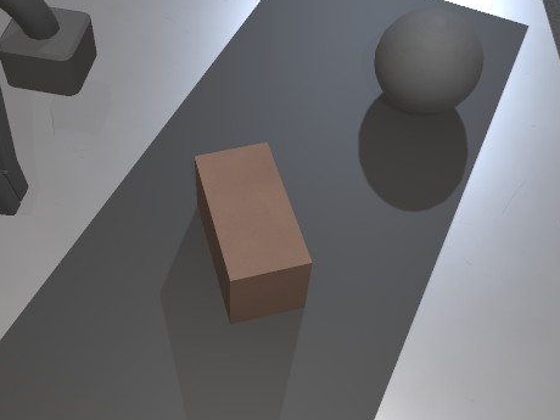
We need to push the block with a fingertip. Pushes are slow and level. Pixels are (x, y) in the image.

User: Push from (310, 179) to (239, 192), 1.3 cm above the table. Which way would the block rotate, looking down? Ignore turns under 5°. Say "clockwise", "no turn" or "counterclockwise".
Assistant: counterclockwise
